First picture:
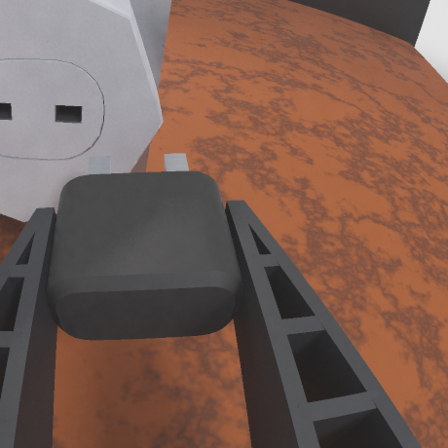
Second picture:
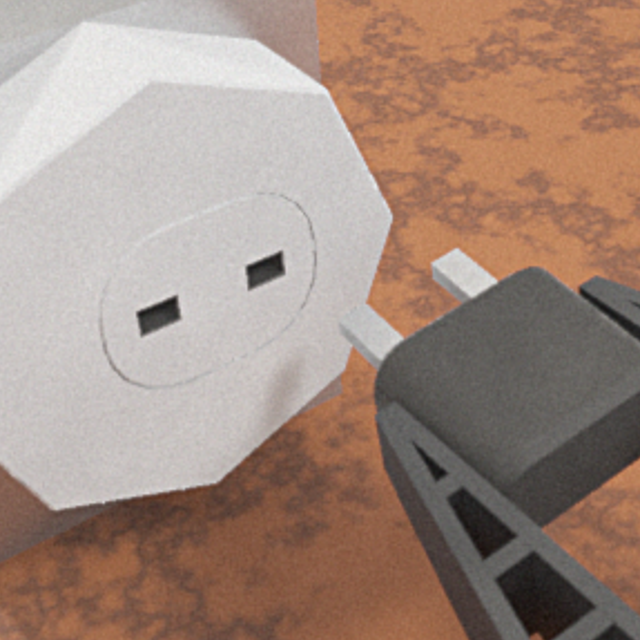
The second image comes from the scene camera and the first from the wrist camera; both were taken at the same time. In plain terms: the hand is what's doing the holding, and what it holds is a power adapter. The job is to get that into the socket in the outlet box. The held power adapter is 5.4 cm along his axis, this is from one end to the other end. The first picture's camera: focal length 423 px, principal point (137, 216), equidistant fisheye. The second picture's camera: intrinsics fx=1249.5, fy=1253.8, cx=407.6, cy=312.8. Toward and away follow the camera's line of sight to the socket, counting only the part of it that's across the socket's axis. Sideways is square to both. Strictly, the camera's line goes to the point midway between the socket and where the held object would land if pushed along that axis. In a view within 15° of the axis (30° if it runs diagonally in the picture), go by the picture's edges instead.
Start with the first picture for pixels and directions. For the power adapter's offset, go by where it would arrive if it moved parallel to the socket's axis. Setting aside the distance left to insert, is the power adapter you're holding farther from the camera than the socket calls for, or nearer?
Farther
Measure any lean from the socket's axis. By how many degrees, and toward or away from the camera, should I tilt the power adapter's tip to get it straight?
3.0 degrees, away from the camera.
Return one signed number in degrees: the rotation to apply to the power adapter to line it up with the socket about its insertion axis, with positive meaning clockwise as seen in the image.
7.7
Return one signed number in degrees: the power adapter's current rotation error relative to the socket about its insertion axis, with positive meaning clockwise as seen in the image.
-7.7
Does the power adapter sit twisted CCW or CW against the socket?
It sits twisted 7.7° CCW.
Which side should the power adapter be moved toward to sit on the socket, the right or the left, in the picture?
left
